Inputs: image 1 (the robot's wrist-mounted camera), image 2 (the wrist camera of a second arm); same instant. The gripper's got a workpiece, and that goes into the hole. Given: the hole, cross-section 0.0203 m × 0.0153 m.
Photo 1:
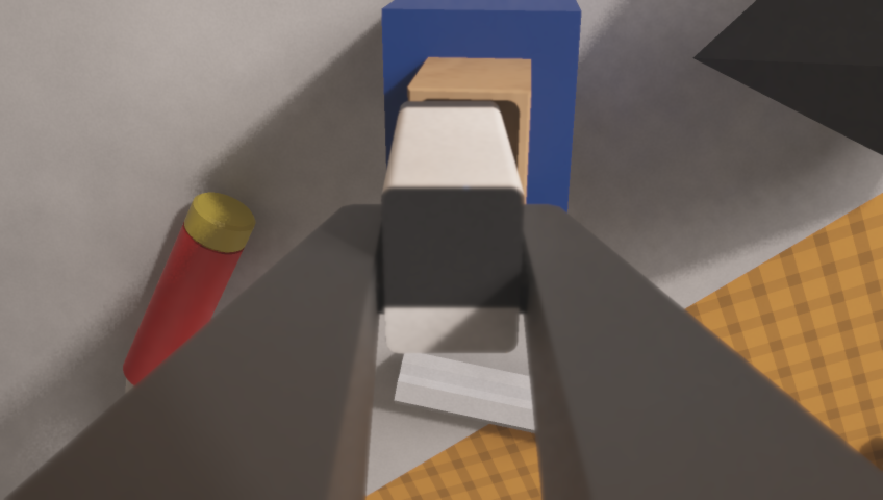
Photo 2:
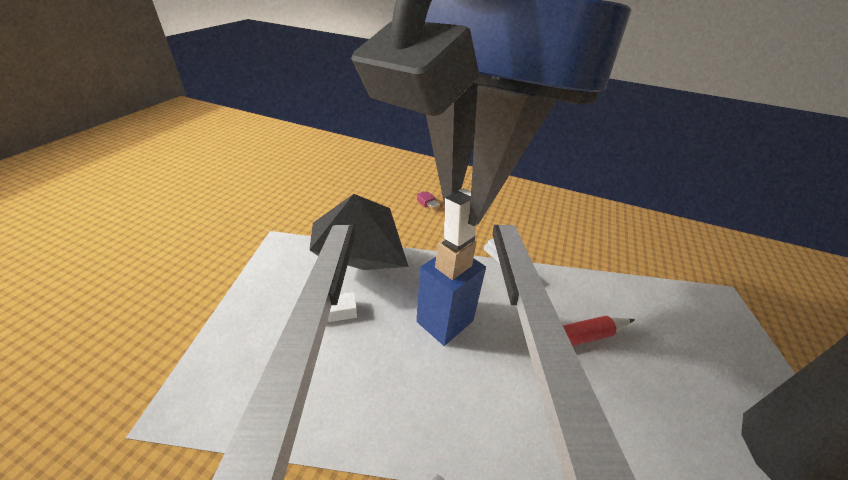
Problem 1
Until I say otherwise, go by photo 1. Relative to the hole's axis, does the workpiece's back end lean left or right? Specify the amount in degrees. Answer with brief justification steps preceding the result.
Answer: Tip at (449, 165)
30 mm back along its center line: (451, 246)
If it were straight, that would be at (423, 245)
The difference has a component of 26.9 px right
At about 8.81 px/mm, that's 26.9 / 8.81 = 3.1 mm
Its back end leans asin(3.1 / 30) = 6° that way, so its tip points left
=> Right, 6°
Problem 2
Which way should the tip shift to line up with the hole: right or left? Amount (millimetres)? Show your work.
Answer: Tip at (449, 165), hole at (467, 165)
Gap along the axis ≈ 3.2 mm
Pushed straight in, it lands at (451, 159)
Its miss has a component of 17.5 px left
Scale that way ≈ 6.55 px/mm
Offset = 17.5 / 6.55 = 2.7 mm
=> Right, 2.7 mm
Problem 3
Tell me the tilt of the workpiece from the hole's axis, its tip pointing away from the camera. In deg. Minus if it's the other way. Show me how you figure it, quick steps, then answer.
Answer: Tip at (449, 165)
30 mm back along its center line: (451, 246)
If it were straight, that would be at (423, 245)
The difference has a component of 6.9 px closer to the camera
At about 8.03 px/mm, that's 6.9 / 8.03 = 0.9 mm
Its back end leans asin(0.9 / 30) = 2° that way, so its tip points farther from the camera
=> 2
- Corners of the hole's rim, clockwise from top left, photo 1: (417, 97), (520, 100), (515, 228), (418, 224)
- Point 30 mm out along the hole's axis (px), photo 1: (448, 242)
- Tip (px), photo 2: (459, 241)
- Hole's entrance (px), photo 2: (457, 242)
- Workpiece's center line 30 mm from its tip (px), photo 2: (461, 205)
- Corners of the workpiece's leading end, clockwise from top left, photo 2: (443, 242), (461, 231), (475, 239), (458, 251)
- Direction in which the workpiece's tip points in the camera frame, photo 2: [0.02, 0.80, 0.59]
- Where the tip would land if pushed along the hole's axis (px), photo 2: (459, 244)
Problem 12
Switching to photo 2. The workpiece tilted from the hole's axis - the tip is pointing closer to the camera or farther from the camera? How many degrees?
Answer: Closer, 3°
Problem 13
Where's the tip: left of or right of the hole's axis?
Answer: Right
